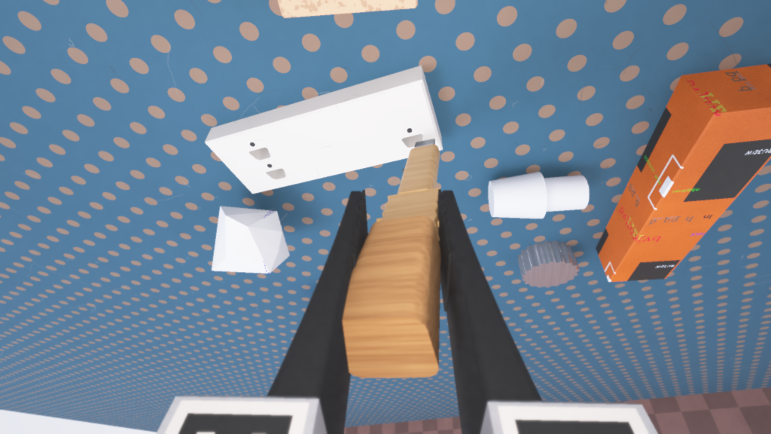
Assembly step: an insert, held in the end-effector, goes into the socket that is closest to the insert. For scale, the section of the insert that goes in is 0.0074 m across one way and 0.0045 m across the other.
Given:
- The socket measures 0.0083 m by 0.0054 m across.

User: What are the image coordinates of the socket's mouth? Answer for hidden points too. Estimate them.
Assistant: (413, 141)

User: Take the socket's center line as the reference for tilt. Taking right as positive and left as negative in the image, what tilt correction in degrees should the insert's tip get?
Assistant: -7°

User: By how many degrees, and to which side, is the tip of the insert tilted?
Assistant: 7° to the right

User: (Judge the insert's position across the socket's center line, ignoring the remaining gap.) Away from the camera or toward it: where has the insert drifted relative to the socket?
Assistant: Toward it

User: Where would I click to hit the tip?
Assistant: (426, 145)

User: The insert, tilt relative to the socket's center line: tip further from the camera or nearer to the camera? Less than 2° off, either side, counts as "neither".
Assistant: further

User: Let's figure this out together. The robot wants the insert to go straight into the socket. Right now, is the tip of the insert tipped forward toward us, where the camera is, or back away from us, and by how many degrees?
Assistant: Back away from us, 19 degrees.

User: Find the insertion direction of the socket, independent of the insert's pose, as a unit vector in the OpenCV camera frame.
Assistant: [0.02, -0.79, 0.61]

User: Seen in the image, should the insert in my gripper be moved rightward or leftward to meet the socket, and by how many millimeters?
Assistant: Leftward, 5 mm

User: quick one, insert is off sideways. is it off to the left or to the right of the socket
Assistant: to the right

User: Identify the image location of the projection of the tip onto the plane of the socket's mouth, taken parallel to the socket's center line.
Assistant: (426, 139)

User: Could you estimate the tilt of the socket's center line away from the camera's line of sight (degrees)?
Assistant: 41°

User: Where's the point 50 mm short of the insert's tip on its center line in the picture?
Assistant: (410, 220)

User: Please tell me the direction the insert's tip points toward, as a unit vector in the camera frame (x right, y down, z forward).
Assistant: [0.17, -0.54, 0.82]

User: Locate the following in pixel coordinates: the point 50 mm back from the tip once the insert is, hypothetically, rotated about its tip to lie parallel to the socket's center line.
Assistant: (434, 262)
